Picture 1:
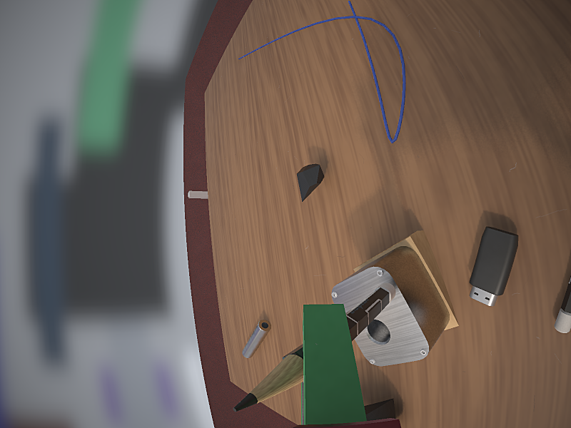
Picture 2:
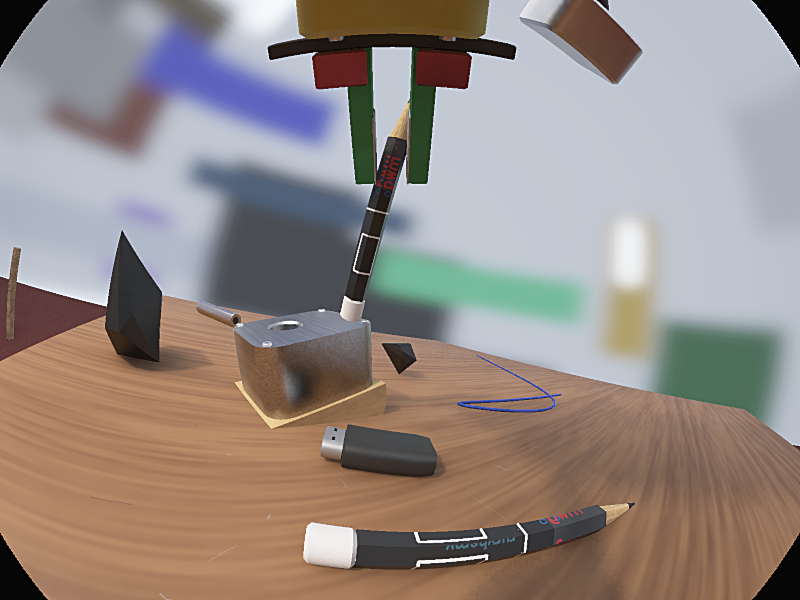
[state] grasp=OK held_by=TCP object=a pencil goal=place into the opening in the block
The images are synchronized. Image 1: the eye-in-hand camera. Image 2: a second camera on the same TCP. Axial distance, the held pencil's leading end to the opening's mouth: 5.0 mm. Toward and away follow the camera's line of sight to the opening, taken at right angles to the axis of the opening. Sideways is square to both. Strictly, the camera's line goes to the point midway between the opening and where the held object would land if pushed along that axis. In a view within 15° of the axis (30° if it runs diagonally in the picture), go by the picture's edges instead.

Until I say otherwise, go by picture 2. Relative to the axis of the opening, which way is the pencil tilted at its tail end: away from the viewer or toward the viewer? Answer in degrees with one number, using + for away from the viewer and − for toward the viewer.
-15

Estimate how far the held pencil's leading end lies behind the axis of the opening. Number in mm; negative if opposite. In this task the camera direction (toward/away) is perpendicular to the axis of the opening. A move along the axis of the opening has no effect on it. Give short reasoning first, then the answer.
Picture 2: leading end at (350, 317), opening at (285, 325)
Picture 1: leading end at (387, 291), opening at (377, 332)
Let g be the gap along the axis, d the offset away from picture 2's camera, and s the offset to the right in picture 2
s ≈ 34.6 mm
In picture 2 it looks 1.0 mm out along the axis: 0.97 g + 0.24 d - 0.03 s = 1.0
In picture 1 it looks -12.3 mm across the axis (right is positive): -0.78 d - 0.63 s = -12.3
Solving: g = 5.1 mm, d = -12.2 mm
=> -12.2

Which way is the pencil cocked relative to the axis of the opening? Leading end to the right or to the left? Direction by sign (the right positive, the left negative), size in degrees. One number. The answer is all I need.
-13

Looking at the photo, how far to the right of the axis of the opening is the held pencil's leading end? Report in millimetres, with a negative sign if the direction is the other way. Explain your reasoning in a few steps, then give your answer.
Leading end at (350, 317), opening at (285, 325)
Gap along the axis ≈ 5.0 mm
Pushed straight in, it lands at (350, 327)
Its miss has a component of 65.4 px to the right
Scale that way ≈ 1.89 px/mm
Offset = 65.4 / 1.89 = 34.6 mm
=> 34.6
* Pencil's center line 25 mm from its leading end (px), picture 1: (372, 305)
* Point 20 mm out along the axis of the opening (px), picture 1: (358, 349)
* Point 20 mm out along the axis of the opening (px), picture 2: (282, 288)
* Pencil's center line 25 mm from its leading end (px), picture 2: (361, 271)
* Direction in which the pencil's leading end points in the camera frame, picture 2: [-0.28, 0.90, 0.33]
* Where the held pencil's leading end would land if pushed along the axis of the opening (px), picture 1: (391, 287)
